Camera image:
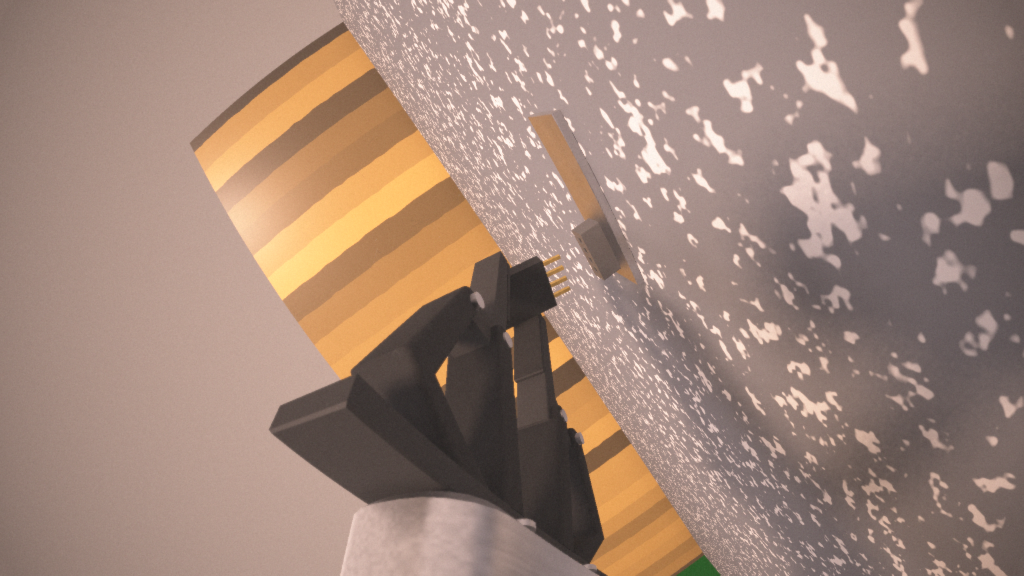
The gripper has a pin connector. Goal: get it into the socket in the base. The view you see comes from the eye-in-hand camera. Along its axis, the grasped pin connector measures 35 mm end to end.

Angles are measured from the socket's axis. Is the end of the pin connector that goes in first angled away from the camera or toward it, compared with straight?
away
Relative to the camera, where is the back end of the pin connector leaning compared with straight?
Toward the camera
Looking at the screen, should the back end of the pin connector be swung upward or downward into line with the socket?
downward
